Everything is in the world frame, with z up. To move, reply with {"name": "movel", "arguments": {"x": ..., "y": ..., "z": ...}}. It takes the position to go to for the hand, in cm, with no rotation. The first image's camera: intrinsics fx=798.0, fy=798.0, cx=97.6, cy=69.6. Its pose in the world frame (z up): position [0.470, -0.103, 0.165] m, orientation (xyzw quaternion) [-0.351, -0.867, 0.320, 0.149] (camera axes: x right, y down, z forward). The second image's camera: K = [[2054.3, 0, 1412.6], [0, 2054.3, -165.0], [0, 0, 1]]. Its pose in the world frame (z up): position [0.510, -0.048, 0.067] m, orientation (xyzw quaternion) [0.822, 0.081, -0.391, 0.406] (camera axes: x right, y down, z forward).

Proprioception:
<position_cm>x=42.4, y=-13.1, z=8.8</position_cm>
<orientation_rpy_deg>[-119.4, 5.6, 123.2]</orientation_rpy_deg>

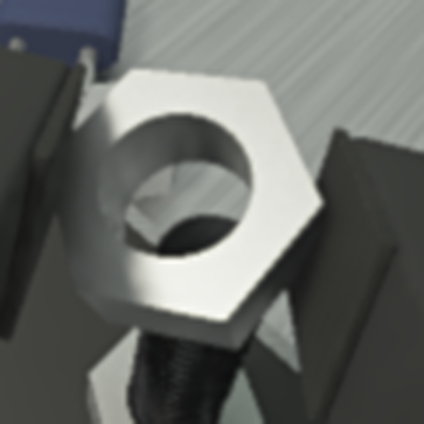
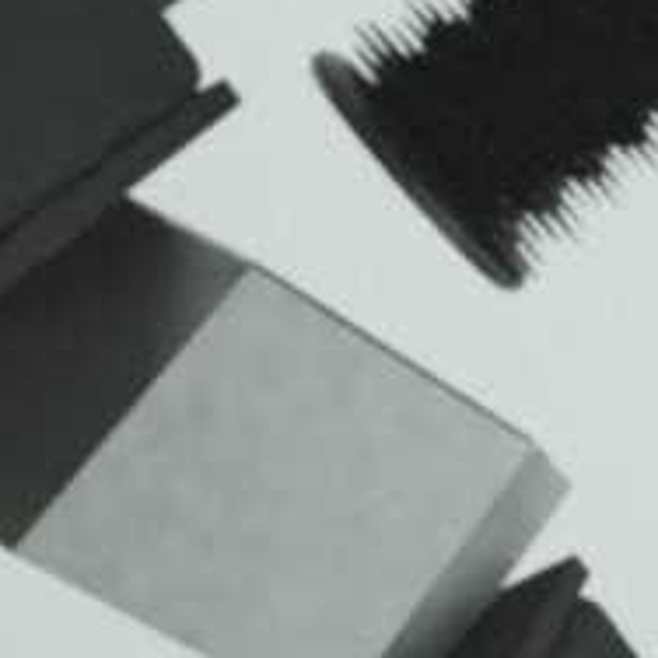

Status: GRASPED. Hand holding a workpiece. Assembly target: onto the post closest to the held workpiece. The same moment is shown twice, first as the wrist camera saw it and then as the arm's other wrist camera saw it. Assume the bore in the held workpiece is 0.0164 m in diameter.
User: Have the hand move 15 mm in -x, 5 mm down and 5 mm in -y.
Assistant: {"name": "movel", "arguments": {"x": 40.9, "y": -13.6, "z": 8.3}}
